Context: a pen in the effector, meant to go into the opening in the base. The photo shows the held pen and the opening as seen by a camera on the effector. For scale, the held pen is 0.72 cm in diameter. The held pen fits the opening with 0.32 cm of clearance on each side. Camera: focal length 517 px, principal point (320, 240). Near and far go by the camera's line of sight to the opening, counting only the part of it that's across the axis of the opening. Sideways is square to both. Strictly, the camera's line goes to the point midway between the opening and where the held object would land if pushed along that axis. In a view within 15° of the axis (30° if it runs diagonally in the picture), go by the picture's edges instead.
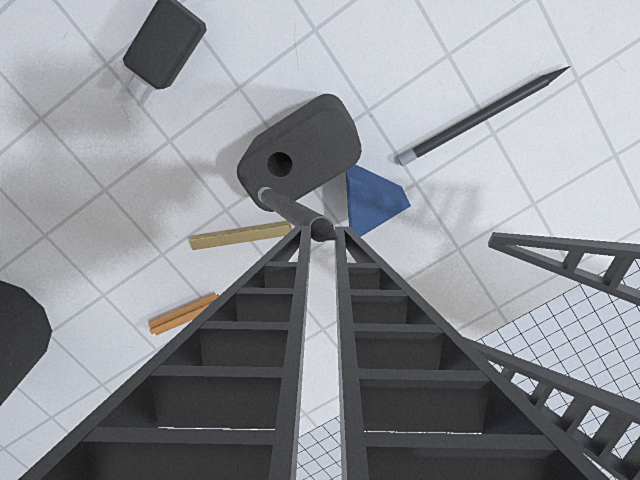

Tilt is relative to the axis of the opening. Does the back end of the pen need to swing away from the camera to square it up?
Yes
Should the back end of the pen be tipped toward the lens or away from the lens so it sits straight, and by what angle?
Away from the lens, 16.5°
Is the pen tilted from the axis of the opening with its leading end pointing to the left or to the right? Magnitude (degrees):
10.4° left
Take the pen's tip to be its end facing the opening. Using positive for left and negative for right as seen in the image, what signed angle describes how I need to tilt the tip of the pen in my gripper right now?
-10.4°
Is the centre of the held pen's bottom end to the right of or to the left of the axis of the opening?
Left
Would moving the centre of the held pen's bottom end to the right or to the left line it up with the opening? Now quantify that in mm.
2 mm right
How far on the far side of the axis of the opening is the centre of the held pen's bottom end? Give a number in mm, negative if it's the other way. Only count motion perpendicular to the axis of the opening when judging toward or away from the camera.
3
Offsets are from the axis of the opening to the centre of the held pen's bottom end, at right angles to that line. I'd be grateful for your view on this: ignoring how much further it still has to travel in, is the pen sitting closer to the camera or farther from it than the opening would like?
farther
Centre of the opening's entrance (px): (279, 164)
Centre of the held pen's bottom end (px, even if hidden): (265, 194)
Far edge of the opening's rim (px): (275, 176)
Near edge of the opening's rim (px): (284, 152)
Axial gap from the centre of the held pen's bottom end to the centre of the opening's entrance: 45 mm
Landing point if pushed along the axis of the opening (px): (274, 169)
